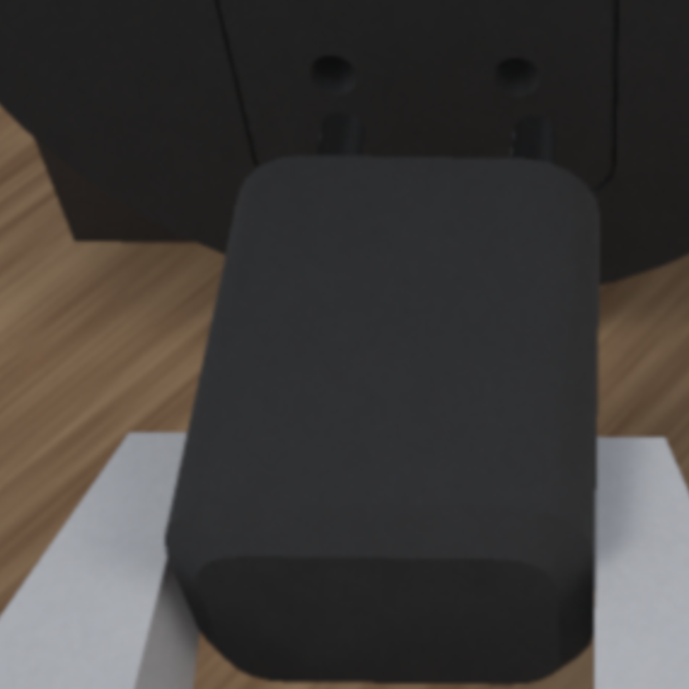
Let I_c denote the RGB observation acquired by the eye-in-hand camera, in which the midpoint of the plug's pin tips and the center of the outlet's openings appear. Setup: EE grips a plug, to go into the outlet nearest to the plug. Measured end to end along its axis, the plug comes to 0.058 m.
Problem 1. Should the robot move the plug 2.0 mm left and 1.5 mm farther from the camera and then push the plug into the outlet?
Yes. It's already straight, so go ahead.
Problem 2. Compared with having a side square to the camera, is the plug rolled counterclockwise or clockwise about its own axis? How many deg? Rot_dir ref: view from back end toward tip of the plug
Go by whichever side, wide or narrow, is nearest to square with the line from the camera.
Counterclockwise, 10°
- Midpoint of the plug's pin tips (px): [439, 128]
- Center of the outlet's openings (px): [425, 76]
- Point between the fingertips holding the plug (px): [403, 452]
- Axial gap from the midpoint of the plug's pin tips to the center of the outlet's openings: 9.5 mm
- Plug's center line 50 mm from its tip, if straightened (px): [396, 543]
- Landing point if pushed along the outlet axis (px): [445, 67]
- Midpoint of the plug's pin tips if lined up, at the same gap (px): [418, 136]
